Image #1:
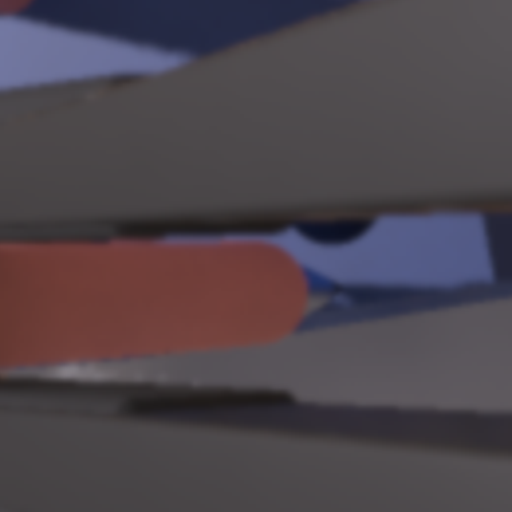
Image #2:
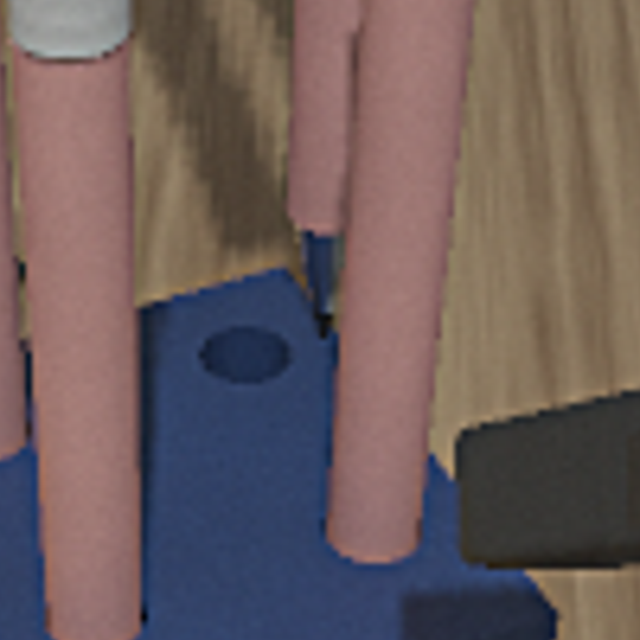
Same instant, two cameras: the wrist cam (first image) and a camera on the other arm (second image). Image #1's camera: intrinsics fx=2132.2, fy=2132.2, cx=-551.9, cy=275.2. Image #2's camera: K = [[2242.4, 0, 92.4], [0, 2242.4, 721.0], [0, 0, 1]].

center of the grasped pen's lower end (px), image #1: [338, 288]
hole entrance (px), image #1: [331, 193]
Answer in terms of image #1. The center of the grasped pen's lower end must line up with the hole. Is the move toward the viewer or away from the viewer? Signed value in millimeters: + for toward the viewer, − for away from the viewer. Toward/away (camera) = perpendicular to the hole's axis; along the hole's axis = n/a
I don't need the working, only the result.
-0.6
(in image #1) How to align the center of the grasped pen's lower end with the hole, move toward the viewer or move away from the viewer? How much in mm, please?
away, 0.6 mm
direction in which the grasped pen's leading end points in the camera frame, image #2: [0.03, 0.67, 0.74]
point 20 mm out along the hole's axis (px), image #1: [232, 191]
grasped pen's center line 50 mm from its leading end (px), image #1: [59, 303]
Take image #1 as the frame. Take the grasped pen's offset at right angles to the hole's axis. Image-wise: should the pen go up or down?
Up
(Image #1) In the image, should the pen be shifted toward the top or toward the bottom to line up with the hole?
Toward the top
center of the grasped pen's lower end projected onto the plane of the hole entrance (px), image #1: [339, 288]
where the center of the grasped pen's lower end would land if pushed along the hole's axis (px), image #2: [322, 338]
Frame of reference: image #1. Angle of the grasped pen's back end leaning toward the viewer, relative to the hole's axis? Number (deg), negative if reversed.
0
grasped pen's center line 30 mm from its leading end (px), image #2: [336, 96]
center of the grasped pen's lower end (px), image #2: [322, 337]
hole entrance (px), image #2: [245, 355]
